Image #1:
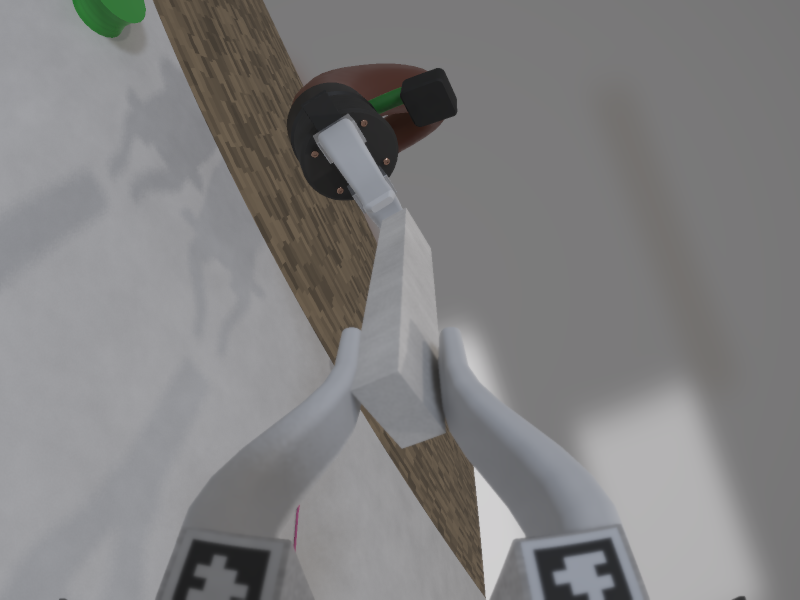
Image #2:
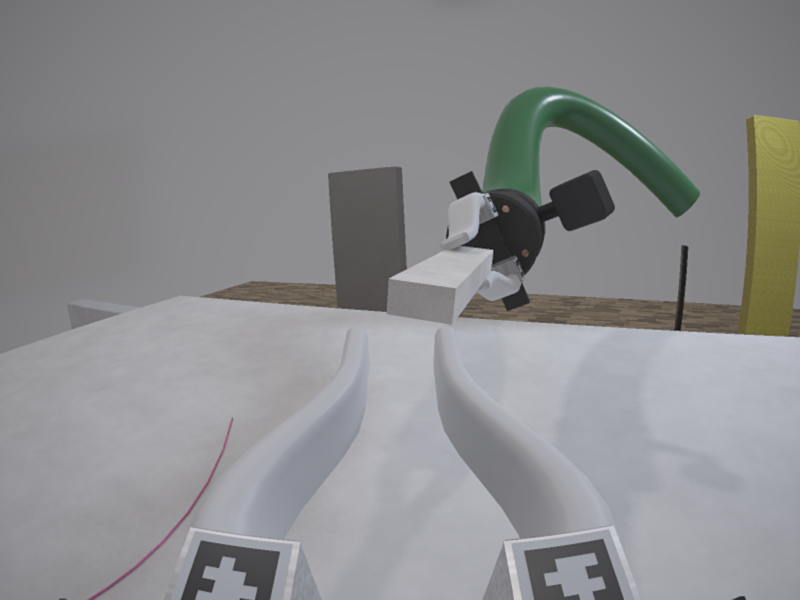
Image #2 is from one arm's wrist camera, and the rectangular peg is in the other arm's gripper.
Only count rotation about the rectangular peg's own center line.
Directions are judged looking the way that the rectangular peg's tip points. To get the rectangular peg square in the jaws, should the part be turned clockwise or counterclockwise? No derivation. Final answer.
clockwise
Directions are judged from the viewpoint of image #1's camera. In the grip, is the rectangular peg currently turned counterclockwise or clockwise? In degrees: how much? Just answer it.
30° counterclockwise
